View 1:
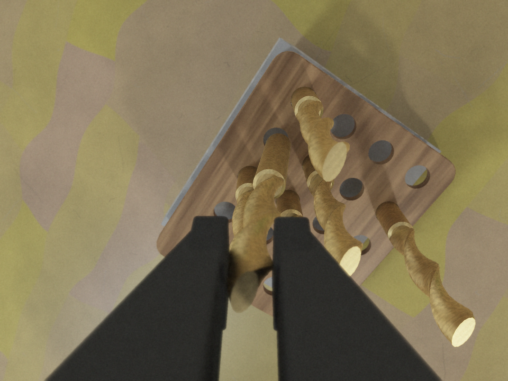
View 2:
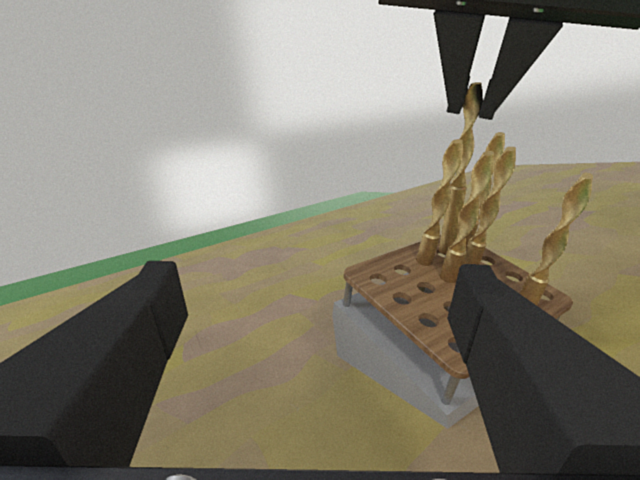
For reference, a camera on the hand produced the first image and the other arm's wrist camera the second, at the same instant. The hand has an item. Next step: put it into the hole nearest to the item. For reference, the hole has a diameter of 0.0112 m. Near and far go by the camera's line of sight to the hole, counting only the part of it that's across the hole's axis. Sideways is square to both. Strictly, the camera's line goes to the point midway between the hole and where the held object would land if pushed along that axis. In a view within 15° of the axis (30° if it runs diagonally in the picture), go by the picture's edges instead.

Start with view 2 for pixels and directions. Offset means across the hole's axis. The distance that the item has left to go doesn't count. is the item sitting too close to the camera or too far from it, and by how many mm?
too close to the camera, 1.5 mm
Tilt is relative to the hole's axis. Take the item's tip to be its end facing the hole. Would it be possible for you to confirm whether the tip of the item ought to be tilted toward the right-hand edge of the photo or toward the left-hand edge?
It ought to be tilted toward the left-hand edge.
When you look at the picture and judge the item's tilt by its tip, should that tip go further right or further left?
The tip should go further left.
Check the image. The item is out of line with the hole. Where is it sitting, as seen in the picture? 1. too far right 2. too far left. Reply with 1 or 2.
1
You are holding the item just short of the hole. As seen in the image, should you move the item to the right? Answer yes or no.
No
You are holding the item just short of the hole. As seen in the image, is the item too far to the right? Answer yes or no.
Yes
